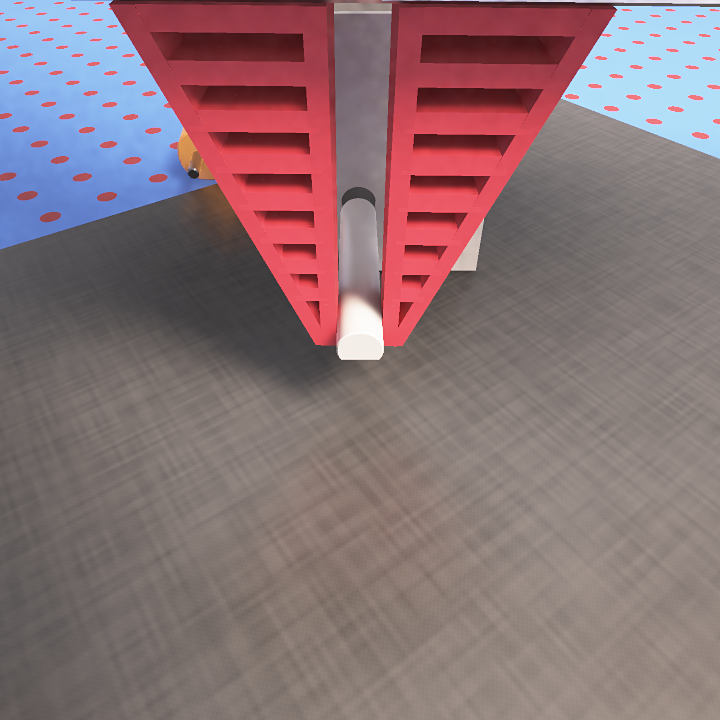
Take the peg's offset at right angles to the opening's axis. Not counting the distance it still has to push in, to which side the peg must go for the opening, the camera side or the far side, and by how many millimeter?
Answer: To the far side, 1.5 mm.
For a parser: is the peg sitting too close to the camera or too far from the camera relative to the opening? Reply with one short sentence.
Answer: It is too close to the camera.
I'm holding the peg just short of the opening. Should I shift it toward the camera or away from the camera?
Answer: I should shift it away from the camera.
